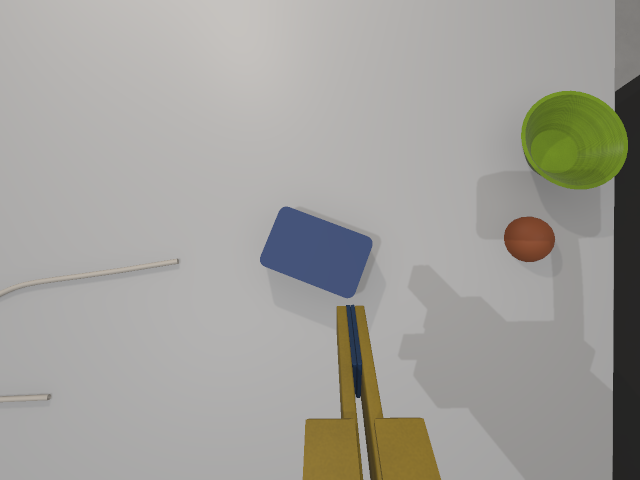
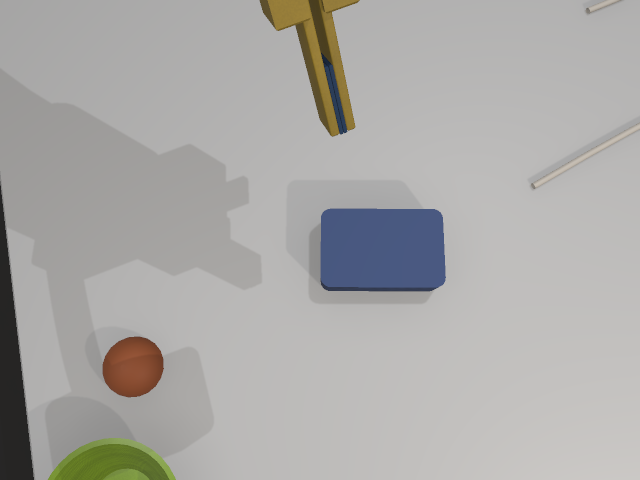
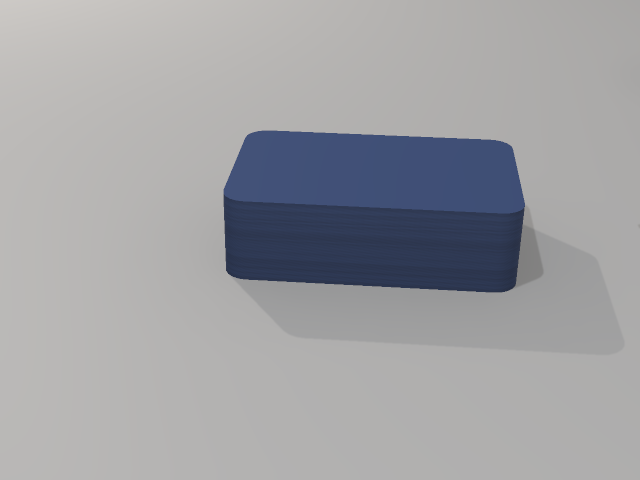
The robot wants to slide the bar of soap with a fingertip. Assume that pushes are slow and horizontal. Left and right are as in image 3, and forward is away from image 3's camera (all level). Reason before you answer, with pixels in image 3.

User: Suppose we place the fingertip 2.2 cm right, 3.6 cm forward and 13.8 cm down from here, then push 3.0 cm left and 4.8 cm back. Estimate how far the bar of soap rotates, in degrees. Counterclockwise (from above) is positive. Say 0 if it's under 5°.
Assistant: Center of mass: (373, 205)
Path: (548, 230) to (469, 312)
Looking along the push, its line passes 4.6 cm left of the center of mass.
Pushing on the left turns it clockwise.
Answer: -21
